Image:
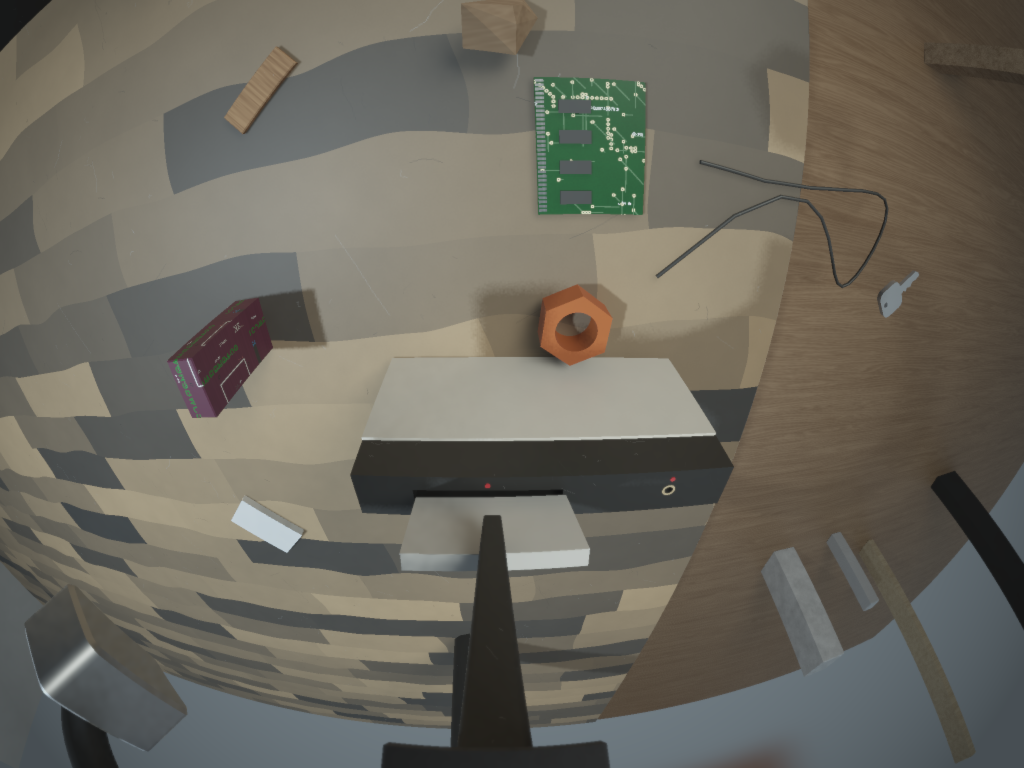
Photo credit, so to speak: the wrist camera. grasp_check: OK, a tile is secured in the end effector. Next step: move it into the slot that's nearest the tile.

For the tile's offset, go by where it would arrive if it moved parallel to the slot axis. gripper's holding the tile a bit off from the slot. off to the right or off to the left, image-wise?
to the right

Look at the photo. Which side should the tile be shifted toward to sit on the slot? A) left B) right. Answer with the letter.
A

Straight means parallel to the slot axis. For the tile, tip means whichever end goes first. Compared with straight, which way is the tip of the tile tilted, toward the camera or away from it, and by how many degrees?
Away from the camera, 22°

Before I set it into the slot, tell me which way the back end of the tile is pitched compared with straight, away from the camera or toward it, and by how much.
Toward the camera by 22°

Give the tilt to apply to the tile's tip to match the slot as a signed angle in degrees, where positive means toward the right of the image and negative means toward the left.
+2°

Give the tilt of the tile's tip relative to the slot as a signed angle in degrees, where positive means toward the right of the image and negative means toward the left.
-2°

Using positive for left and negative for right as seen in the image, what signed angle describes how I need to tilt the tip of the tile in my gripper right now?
-2°
